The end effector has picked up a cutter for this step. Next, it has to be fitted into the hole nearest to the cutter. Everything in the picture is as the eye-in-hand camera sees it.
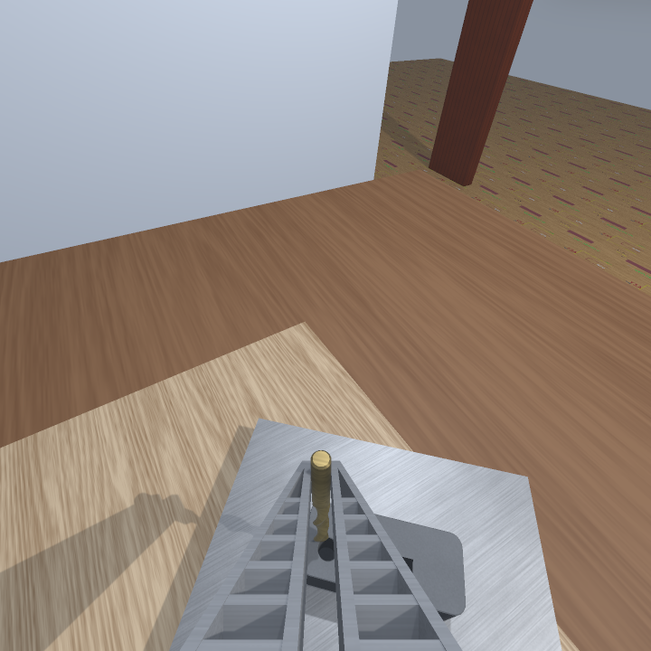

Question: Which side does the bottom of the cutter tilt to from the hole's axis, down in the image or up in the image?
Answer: down
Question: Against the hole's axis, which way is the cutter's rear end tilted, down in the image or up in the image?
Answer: up
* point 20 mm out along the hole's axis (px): [329, 536]
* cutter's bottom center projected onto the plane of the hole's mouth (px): [320, 539]
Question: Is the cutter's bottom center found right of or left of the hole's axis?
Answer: left
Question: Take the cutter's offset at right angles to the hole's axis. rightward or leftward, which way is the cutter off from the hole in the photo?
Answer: leftward
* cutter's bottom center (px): [321, 537]
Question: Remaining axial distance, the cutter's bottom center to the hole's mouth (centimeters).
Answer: Unclear when looking along the axis: about 0.00 to 1.80 cm. A look from the side would settle it.
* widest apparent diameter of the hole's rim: 23 px
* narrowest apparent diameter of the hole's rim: 20 px
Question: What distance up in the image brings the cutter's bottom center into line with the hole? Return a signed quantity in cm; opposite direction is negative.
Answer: -0.38
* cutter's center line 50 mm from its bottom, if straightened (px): [325, 497]
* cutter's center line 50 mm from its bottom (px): [321, 483]
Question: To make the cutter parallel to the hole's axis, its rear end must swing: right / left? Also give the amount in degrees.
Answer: right, 2°
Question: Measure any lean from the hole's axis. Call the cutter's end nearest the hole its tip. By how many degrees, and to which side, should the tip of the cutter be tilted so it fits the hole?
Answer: 2° to the left
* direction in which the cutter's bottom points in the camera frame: [0.00, 0.77, 0.63]
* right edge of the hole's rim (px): [337, 549]
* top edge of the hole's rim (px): [327, 537]
